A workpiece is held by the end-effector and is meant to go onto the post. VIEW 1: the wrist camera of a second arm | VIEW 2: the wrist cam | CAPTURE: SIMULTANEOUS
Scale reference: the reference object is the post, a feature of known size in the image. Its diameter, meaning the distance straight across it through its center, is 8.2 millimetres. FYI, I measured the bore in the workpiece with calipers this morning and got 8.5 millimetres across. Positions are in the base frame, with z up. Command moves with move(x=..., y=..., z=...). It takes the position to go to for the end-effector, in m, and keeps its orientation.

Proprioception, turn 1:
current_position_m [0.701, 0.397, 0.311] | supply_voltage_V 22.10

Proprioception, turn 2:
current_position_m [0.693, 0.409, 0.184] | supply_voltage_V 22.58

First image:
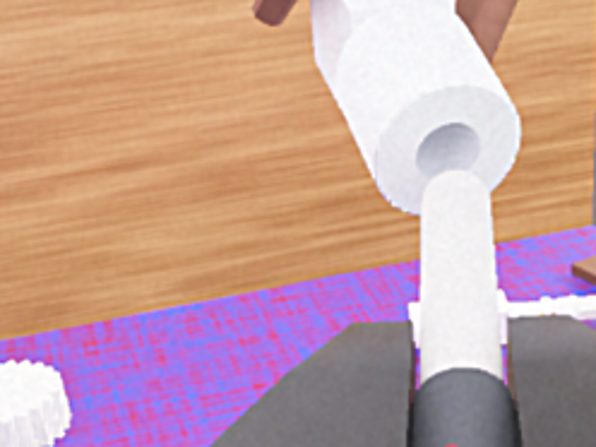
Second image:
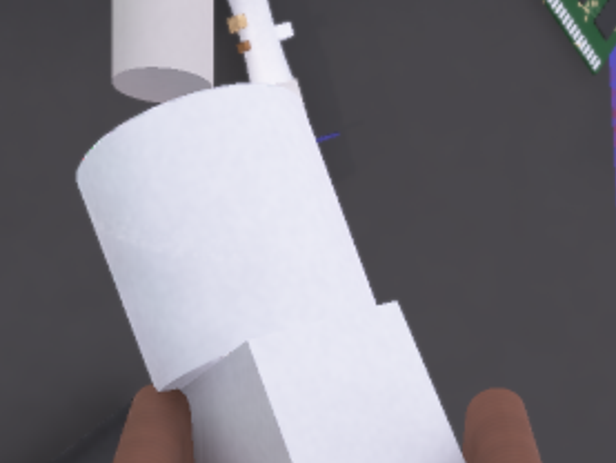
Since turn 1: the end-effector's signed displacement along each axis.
[-0.008, 0.012, -0.127]
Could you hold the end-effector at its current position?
move(x=0.693, y=0.409, z=0.184)
